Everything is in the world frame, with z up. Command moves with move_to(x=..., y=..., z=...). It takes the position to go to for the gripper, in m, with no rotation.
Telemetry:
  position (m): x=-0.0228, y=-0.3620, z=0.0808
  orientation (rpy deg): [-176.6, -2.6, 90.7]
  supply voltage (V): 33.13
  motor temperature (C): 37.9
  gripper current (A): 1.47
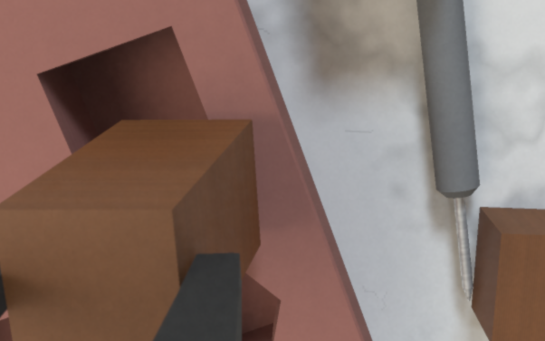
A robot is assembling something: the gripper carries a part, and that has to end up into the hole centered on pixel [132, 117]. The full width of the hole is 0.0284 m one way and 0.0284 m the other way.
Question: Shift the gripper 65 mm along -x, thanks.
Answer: move_to(x=-0.0878, y=-0.3620, z=0.0808)
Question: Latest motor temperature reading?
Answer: 37.9 C
